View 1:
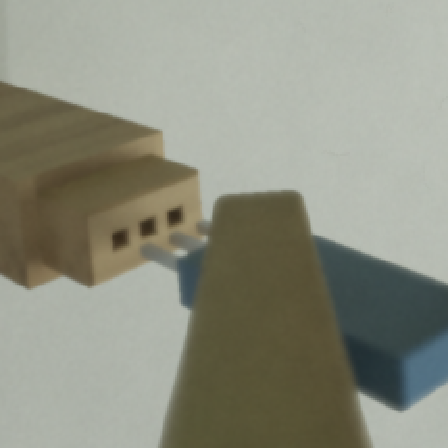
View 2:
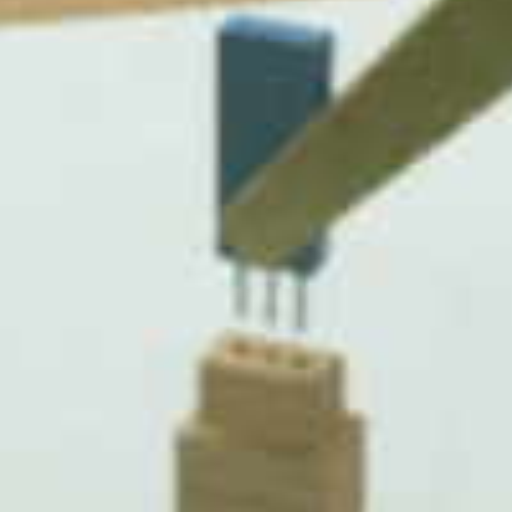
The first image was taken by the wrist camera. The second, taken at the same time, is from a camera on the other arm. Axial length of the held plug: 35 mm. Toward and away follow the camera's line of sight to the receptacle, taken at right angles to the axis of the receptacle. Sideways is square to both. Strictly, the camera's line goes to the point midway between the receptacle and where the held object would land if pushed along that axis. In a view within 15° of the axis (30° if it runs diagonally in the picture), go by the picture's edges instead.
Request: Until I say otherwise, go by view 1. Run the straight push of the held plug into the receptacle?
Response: Yes. It's lined up and straight, so guide it straight in.
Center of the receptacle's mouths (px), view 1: x=148, y=227
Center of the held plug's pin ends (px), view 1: x=173, y=237
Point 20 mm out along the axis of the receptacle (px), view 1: x=285, y=284
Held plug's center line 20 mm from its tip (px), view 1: x=317, y=298
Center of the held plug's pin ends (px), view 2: x=270, y=323
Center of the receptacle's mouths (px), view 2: x=271, y=355
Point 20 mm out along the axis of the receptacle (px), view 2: x=272, y=191
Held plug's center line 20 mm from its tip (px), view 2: x=273, y=157
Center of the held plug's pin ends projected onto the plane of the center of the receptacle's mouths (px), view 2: x=270, y=355
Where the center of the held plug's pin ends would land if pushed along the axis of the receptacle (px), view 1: x=148, y=227
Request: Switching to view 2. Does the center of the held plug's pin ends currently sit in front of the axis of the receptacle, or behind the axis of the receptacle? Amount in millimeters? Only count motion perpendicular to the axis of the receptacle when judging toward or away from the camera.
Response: 0.0 mm
